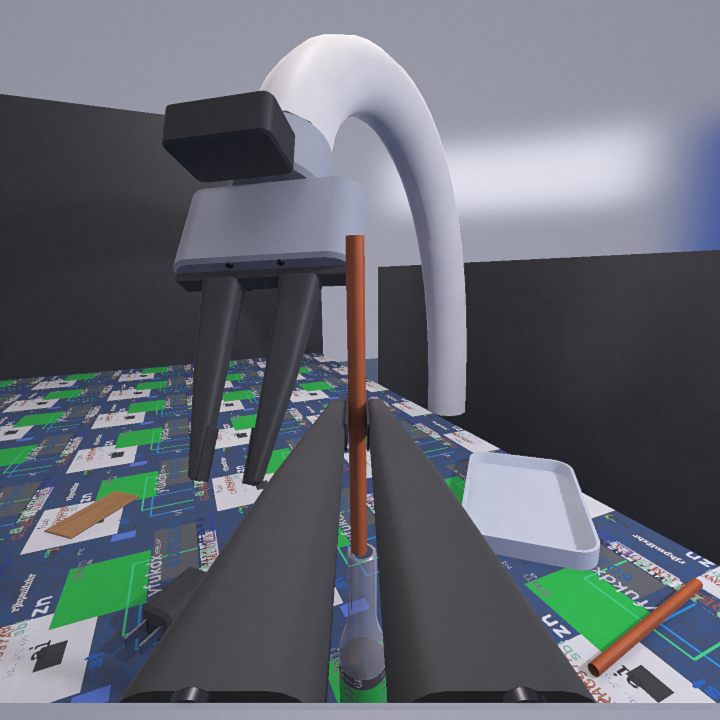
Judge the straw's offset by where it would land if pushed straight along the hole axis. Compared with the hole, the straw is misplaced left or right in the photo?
Left
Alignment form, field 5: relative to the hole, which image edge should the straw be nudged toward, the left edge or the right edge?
Right edge
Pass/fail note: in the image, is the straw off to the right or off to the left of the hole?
Off to the left
